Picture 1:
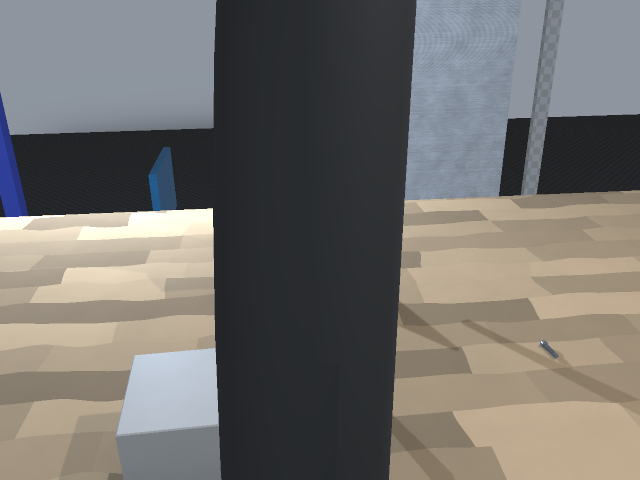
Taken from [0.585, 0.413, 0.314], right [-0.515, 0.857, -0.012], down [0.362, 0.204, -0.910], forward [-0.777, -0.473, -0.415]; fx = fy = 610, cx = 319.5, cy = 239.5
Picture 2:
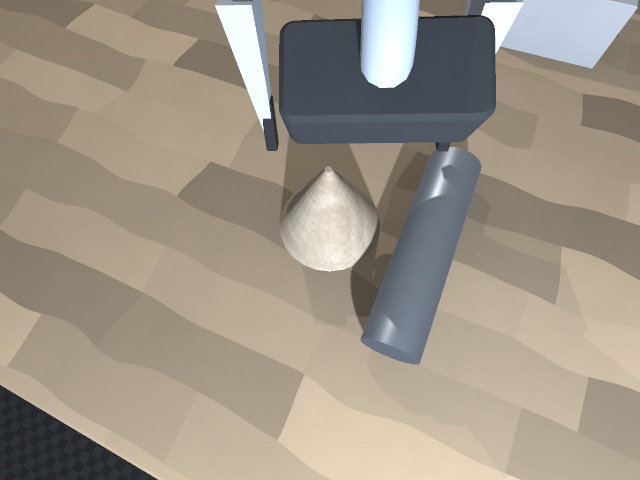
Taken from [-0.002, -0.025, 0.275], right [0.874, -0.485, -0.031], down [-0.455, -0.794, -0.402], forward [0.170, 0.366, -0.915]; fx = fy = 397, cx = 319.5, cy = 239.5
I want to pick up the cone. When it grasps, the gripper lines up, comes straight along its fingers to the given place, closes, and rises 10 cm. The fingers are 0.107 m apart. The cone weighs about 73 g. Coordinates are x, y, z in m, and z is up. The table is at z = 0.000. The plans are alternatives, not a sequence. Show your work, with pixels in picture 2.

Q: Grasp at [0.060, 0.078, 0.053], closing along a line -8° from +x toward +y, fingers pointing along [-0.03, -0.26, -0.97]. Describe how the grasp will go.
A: Open fingertips: [258, 235] and [414, 179]
Their height above the table: 0.053 m
Way in: clear.
The fingers overlap it by 0.004 m from their tips.
They only catch its edge, so the first finger pushes it aside.
Answer: A finger catches its edge, and pushes it aside.

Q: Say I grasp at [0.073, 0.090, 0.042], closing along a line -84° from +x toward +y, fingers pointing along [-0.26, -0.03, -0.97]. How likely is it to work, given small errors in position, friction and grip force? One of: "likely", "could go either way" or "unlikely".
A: Open fingertips: [301, 140] and [396, 251]
Their height above the table: 0.042 m
Way in: clear.
The fingers overlap it by 0.012 m from their tips.
They meet a corner or a slope.
That's too steep for friction to hold.
Answer: unlikely
